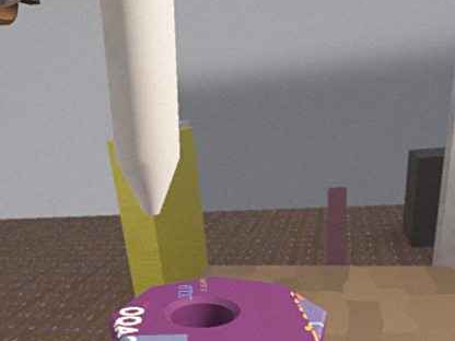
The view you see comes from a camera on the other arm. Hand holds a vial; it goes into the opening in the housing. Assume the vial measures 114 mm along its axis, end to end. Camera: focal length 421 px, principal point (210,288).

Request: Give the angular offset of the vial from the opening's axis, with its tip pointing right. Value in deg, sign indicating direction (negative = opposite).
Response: 0
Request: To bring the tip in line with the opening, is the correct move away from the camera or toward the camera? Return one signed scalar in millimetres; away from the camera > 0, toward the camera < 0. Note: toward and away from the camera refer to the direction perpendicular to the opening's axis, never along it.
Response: -5
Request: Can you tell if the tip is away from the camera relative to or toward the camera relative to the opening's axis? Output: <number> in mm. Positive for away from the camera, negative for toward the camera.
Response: 5
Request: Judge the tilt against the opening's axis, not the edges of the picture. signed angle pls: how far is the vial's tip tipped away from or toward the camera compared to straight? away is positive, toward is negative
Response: +3°
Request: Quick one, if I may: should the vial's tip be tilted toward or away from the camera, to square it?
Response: Toward
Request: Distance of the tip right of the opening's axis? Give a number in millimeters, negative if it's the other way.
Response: -13
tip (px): (151,213)
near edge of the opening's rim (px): (204,324)
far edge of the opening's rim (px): (200,298)
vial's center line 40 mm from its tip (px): (140,51)
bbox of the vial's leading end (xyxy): [144, 211, 159, 215]
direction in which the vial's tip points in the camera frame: [0.01, 0.91, 0.42]
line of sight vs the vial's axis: 75°
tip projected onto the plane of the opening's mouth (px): (158,305)
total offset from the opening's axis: 14 mm
